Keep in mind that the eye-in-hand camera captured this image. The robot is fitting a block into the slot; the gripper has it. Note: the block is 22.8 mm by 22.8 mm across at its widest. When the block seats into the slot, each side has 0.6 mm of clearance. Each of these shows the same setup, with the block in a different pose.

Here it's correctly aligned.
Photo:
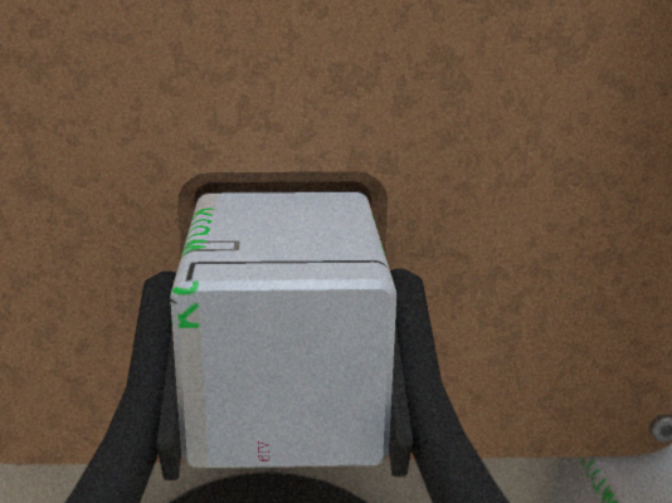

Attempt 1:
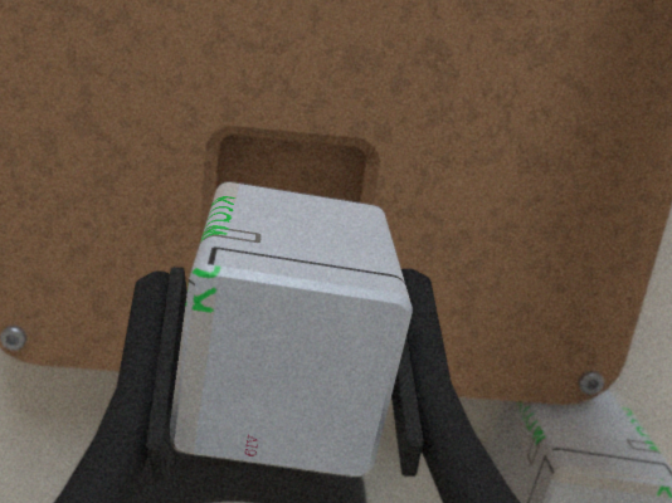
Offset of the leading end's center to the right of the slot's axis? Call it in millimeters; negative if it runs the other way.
0.1

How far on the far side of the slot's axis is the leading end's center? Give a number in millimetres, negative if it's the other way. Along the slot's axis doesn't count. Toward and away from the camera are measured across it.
-0.3

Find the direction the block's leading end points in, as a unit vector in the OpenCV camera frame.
[0.00, -0.38, 0.93]

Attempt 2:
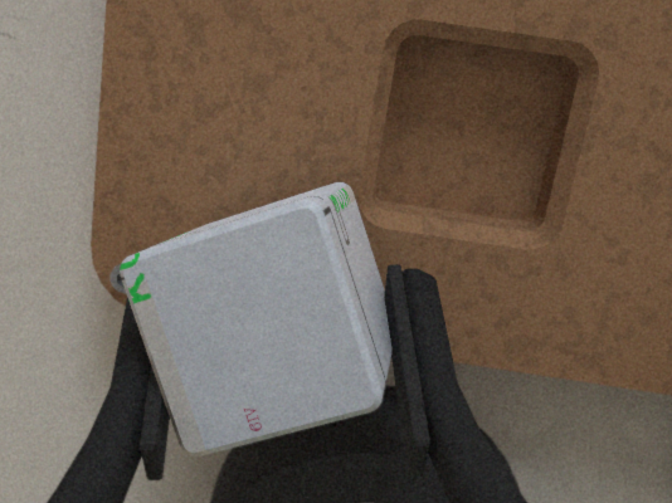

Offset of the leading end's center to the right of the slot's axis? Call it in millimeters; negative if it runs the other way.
-23.5

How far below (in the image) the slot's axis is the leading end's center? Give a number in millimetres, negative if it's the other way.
19.6

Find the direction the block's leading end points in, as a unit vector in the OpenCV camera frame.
[0.17, -0.15, 0.97]

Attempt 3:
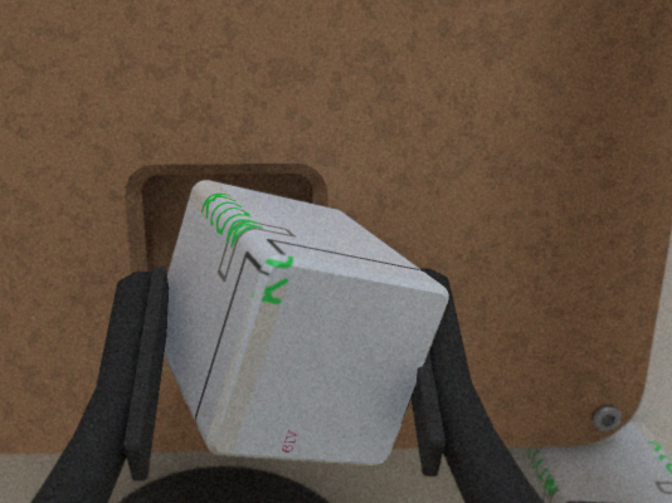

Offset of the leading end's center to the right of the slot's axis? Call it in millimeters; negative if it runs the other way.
3.1

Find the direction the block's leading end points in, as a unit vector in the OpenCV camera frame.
[-0.36, -0.34, 0.87]

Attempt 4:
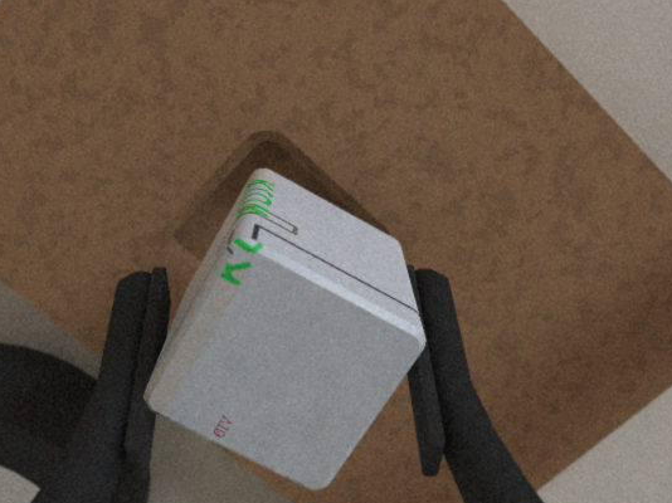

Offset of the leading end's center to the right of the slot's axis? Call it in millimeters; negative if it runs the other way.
3.0

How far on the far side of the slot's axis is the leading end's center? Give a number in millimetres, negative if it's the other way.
-0.6

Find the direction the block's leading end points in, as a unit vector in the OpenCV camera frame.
[0.03, -0.34, 0.94]

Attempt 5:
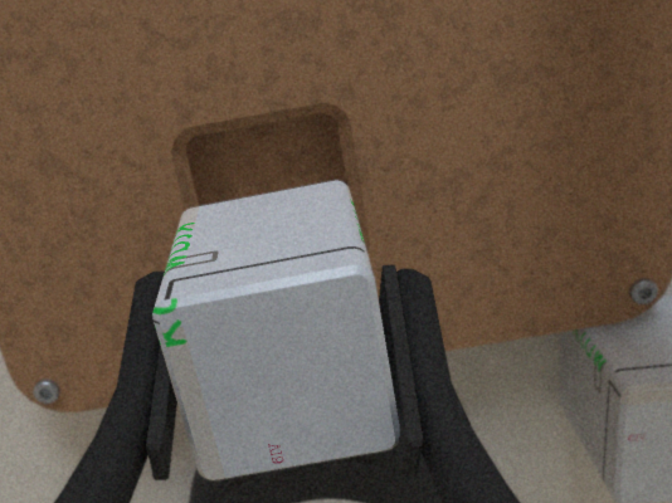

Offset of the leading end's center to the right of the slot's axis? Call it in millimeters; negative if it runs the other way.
1.0

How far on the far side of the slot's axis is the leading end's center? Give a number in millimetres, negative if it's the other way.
3.4

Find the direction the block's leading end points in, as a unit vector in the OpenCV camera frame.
[-0.03, -0.39, 0.92]

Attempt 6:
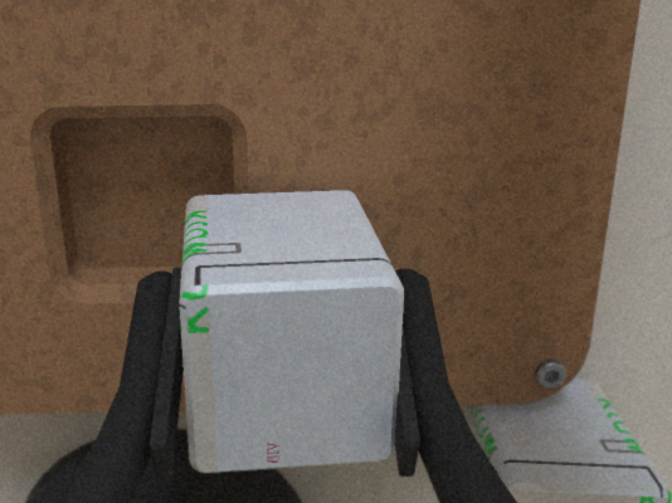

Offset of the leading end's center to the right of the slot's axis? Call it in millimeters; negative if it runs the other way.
18.7

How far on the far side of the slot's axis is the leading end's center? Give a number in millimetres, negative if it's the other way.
4.4

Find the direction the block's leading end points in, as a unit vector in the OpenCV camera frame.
[-0.10, -0.39, 0.92]

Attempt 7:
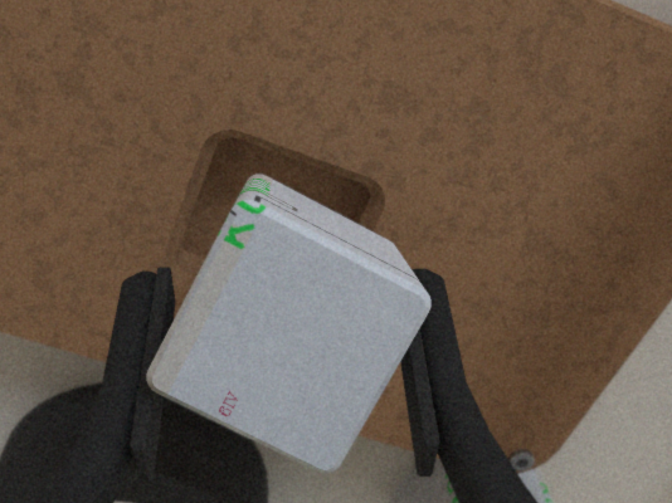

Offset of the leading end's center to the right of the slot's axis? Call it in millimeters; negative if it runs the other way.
2.7

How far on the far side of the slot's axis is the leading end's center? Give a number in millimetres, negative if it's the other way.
0.7

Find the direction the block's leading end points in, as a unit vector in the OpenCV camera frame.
[-0.01, -0.19, 0.98]
